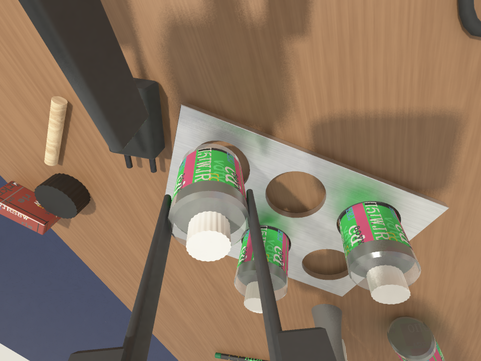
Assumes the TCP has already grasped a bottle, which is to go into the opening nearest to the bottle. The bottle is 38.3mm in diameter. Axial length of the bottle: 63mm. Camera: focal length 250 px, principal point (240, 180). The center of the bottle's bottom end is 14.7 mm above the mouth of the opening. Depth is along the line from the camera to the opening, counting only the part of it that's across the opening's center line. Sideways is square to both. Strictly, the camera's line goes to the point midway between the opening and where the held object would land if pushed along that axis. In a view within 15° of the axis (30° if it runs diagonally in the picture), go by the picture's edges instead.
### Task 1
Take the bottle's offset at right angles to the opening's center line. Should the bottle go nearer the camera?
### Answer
No
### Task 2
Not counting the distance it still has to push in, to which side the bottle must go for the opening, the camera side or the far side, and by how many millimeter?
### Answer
To the far side, 6.3 mm.
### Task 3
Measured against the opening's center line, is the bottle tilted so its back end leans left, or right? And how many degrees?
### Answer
Right, 13 deg
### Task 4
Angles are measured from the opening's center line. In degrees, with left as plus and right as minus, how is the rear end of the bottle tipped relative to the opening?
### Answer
-13°
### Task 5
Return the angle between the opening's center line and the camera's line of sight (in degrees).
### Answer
36 deg
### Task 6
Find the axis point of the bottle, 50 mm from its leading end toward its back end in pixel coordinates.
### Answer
(209, 225)
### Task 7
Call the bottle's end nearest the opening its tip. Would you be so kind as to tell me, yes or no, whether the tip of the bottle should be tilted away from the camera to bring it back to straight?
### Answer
No
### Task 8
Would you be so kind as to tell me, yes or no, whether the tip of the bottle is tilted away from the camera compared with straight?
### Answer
Yes
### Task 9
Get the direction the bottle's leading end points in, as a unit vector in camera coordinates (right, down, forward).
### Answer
[-0.08, -0.55, 0.83]
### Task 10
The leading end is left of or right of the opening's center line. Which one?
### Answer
Left
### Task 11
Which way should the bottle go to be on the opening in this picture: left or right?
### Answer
right
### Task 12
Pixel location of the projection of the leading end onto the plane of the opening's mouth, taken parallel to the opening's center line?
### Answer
(216, 158)
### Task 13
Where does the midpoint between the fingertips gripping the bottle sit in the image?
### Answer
(210, 203)
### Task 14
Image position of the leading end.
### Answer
(210, 169)
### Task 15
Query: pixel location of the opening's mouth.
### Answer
(220, 167)
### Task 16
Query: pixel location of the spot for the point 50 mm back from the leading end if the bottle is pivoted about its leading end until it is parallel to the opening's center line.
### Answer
(182, 227)
